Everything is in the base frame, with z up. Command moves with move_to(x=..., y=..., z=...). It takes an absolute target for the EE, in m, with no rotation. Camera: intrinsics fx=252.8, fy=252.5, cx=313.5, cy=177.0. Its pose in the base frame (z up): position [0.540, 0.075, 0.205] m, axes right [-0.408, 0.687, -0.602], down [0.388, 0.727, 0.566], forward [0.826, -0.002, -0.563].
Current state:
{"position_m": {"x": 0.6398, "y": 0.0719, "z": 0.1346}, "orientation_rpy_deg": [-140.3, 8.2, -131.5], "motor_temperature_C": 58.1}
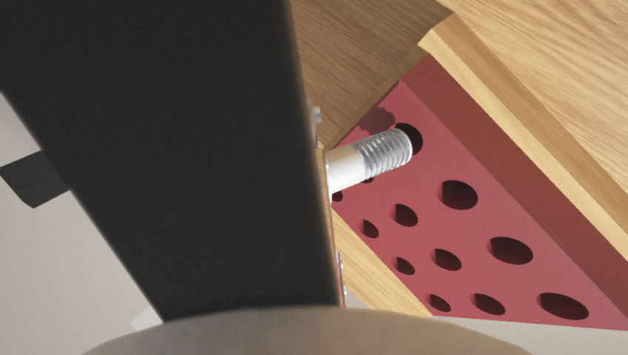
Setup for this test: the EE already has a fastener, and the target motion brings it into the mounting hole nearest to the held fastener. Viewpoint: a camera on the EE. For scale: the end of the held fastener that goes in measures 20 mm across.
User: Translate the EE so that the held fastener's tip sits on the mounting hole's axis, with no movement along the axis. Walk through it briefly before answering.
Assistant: Now at {"x": 0.6398, "y": 0.0719, "z": 0.1346}
Move by {"x": 0.0001, "y": -0.0001, "z": 0.0000}
x: 0.6398 + 0.0001 = 0.6399
y: 0.0719 - 0.0001 = 0.0718
z: 0.1346 + 0.0000 = 0.1346
Answer: move_to(x=0.6399, y=0.0718, z=0.1346)
